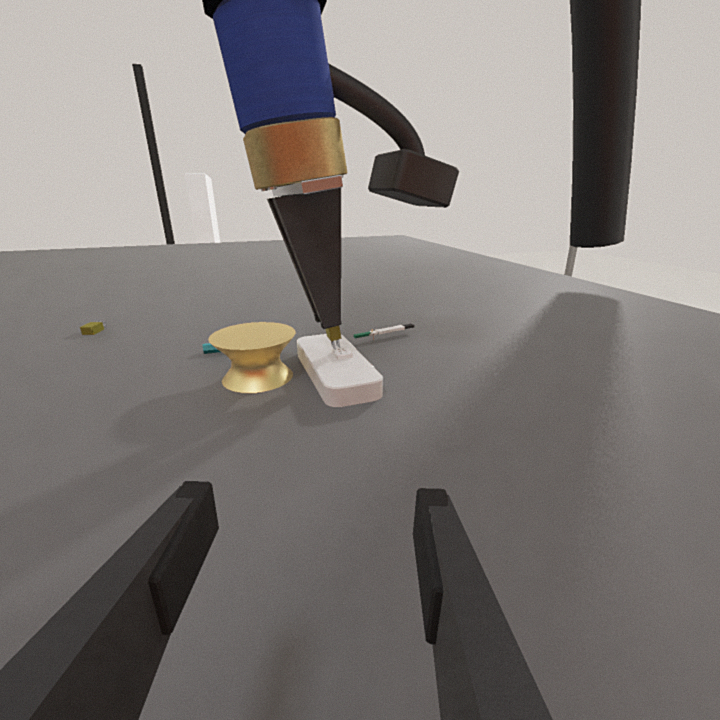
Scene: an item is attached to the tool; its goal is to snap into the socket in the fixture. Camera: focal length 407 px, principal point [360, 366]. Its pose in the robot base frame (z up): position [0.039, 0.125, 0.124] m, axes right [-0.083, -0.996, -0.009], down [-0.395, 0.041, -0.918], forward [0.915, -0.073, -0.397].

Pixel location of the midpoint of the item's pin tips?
[336, 347]
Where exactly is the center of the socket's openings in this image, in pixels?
[342, 350]
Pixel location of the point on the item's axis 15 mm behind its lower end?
[332, 328]
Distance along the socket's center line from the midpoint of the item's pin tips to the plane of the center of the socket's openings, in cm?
0.21 cm
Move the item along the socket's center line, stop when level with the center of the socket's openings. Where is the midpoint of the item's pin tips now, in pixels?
[336, 350]
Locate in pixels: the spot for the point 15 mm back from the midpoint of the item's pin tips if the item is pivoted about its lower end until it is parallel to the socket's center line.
[335, 327]
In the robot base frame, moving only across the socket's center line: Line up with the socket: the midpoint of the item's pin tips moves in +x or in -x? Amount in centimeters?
-x, 0.20 cm
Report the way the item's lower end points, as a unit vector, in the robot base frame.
[0.02, -0.15, -0.99]
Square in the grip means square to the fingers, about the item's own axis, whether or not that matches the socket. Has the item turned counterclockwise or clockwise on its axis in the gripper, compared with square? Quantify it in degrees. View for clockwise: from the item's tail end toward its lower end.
Unclear from this view: somewhere between 9° clockwise and 34° counterclockwise. I'd look again from closer, or from another side.
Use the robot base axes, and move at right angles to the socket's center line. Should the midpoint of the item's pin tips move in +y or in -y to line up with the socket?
-y
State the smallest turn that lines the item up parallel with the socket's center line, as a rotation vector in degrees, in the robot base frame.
[8, 1, 0]
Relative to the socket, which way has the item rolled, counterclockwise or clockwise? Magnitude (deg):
Can't tell exactly from this view: probably between 22° clockwise and 20° counterclockwise. A closer look or another angle would help.
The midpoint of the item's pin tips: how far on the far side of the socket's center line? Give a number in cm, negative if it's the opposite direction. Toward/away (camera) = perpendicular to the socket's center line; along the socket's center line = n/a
+0.19
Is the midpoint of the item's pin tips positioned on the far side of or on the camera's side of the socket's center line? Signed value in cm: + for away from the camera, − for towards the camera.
+0.19
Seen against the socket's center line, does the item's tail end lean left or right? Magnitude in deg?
left, 8°
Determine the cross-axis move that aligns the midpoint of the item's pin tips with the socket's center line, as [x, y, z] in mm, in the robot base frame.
[-2.0, -4.2, 0.0]
